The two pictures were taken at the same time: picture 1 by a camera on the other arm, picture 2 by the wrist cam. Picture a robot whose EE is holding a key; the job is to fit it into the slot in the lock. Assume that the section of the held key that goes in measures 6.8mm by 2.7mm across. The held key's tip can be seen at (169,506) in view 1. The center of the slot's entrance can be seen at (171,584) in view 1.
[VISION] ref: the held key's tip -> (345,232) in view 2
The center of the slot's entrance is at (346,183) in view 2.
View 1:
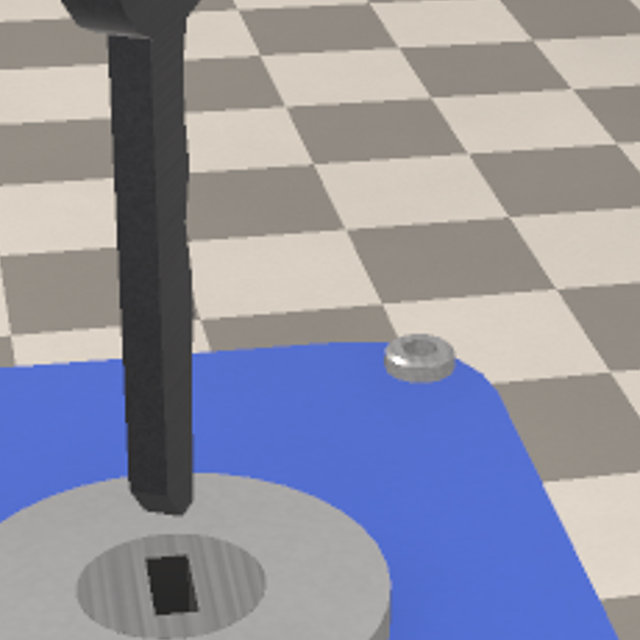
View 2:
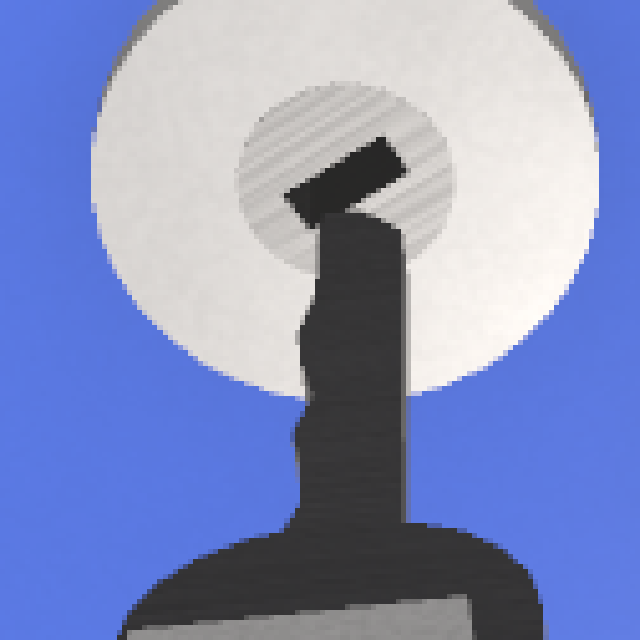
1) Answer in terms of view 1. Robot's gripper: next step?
Twist the key 27 deg counterclockwise, as seen from its tail end. Then guide it straight in.
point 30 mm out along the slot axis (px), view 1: (156,179)
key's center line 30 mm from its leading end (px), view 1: (152,82)
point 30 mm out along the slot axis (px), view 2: (338,448)
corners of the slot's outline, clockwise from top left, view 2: (281,194), (382,134), (410,171), (309,231)
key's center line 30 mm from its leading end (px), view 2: (336,514)
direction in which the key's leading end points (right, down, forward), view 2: [-0.04, -0.48, 0.87]
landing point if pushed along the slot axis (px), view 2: (346,182)
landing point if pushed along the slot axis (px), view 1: (172,585)

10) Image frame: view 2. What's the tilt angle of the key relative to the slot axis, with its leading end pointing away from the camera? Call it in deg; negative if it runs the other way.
0

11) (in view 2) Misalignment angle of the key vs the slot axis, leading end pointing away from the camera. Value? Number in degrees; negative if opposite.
0
